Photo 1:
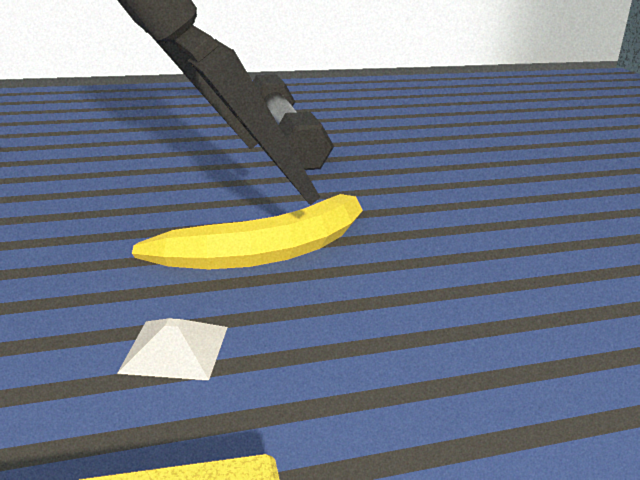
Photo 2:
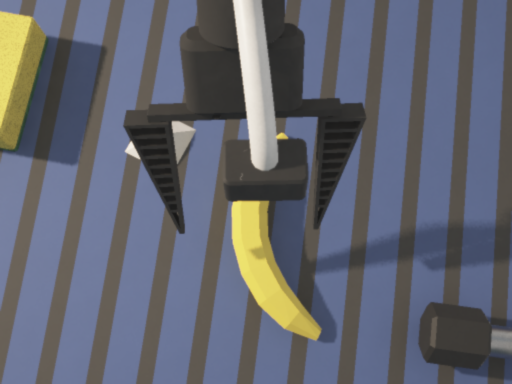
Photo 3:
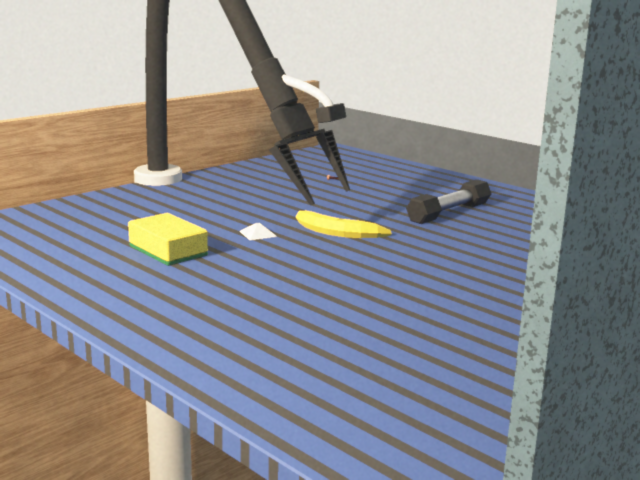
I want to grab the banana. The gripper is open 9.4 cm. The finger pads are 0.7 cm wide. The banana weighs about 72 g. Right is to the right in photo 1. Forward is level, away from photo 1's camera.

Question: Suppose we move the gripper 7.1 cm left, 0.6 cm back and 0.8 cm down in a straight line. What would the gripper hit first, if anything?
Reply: Nothing
